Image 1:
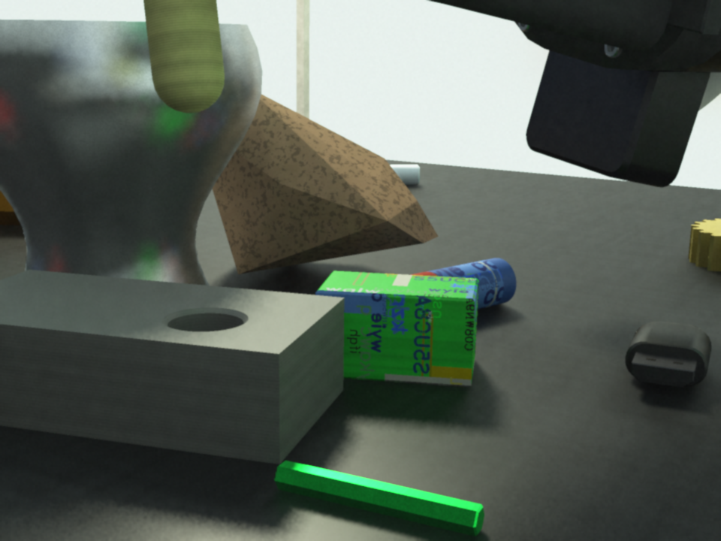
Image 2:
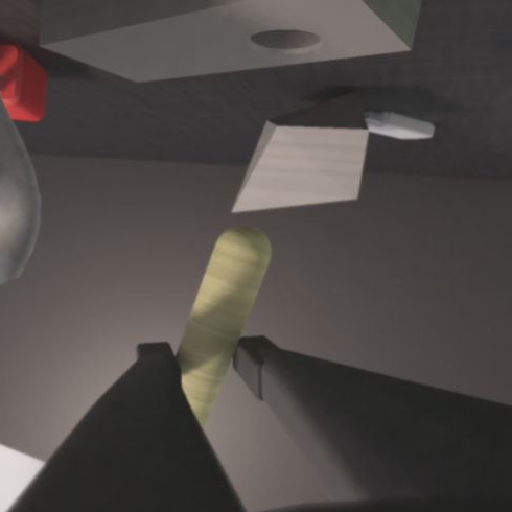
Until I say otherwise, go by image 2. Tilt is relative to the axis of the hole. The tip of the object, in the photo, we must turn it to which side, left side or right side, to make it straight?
left
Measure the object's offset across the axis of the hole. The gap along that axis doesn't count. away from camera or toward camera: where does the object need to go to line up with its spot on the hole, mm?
toward camera, 2 mm
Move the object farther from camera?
No
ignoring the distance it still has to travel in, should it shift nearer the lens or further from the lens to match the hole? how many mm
nearer the lens, 2 mm
